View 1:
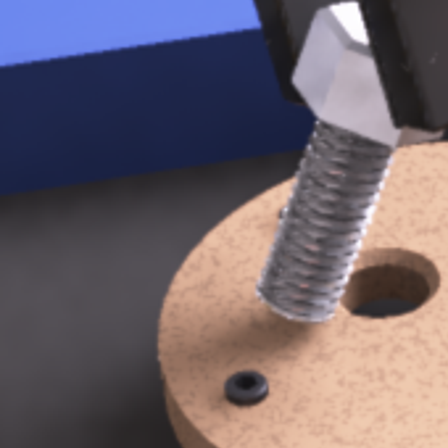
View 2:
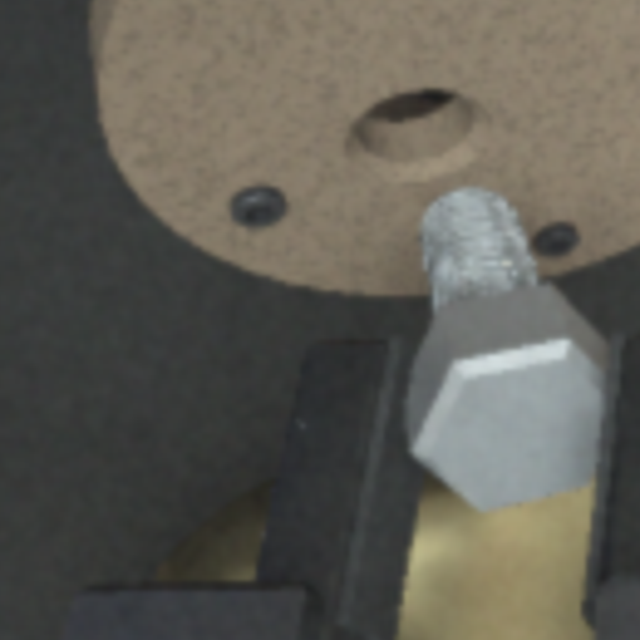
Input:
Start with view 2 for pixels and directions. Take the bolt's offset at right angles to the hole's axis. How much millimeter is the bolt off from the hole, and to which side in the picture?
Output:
2.1 mm to the right

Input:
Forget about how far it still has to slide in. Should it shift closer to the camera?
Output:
Yes

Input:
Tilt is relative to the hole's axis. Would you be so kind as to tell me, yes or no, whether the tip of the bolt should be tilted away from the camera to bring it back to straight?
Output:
No
